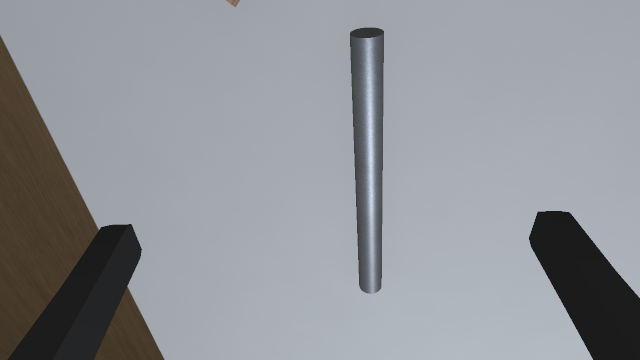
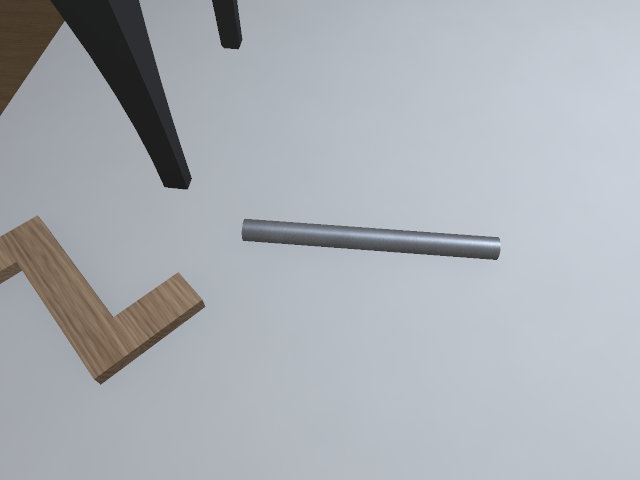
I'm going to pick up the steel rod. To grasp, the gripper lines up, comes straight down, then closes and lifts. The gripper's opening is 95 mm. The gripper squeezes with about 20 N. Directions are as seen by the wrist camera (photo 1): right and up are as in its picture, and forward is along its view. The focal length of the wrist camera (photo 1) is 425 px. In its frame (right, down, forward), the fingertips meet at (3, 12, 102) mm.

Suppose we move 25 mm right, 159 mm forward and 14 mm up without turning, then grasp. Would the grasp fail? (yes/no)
no
